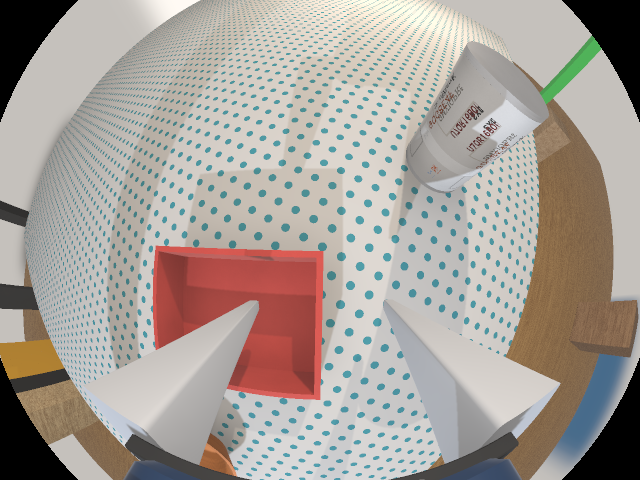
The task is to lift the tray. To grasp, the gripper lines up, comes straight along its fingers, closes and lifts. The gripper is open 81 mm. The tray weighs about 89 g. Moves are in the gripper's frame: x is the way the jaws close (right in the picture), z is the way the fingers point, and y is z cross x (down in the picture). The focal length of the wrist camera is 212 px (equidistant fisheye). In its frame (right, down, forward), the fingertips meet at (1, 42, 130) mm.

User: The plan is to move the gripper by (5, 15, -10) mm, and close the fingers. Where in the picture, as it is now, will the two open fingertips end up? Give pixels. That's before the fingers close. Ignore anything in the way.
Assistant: (264, 332) and (391, 330)

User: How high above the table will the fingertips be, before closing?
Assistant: 33 mm

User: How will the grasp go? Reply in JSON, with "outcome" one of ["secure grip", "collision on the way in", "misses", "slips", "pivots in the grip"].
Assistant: {"outcome": "secure grip"}

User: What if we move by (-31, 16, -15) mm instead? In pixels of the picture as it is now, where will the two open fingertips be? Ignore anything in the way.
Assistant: (212, 332) and (337, 340)

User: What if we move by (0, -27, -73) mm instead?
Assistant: (191, 330) and (451, 328)

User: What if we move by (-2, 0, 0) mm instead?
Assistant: (255, 304) and (380, 304)

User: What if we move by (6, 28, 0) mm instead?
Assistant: (272, 340) and (386, 338)

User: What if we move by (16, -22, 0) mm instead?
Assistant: (280, 274) and (409, 271)

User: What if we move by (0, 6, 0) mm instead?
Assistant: (259, 312) and (382, 311)
